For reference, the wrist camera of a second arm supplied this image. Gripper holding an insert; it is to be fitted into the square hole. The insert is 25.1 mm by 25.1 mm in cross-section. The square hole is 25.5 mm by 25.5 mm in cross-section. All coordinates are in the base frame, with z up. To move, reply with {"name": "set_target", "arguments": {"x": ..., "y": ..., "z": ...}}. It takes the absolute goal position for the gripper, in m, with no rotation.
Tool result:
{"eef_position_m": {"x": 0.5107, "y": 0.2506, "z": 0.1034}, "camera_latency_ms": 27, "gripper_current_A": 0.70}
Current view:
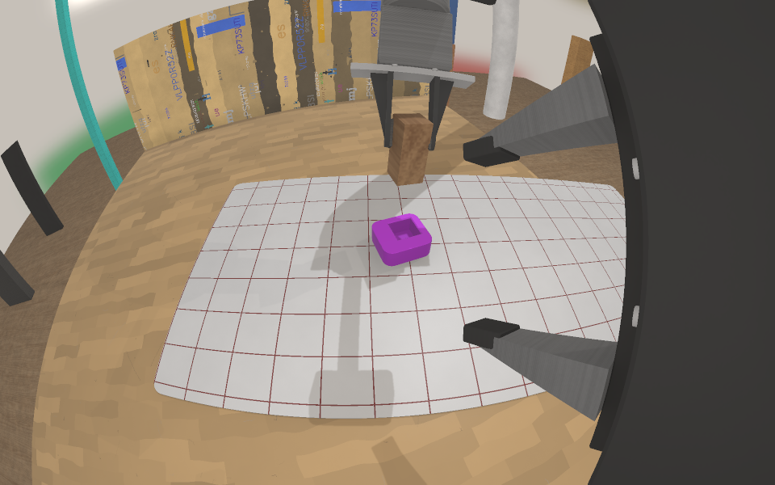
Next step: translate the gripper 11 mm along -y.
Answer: {"name": "set_target", "arguments": {"x": 0.5107, "y": 0.2396, "z": 0.1034}}
